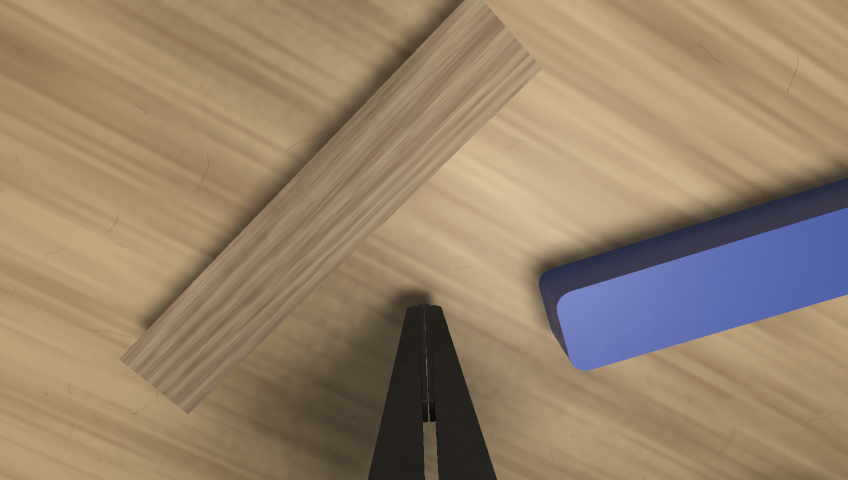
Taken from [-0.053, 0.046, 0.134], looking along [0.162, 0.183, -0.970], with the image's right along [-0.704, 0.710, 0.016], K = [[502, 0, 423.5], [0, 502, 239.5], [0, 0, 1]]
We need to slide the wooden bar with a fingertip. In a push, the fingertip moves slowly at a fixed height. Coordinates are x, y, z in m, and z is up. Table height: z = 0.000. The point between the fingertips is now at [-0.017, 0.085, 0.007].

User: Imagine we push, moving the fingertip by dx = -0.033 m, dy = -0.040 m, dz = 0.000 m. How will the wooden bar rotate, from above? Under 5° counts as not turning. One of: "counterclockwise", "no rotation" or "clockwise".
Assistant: counterclockwise
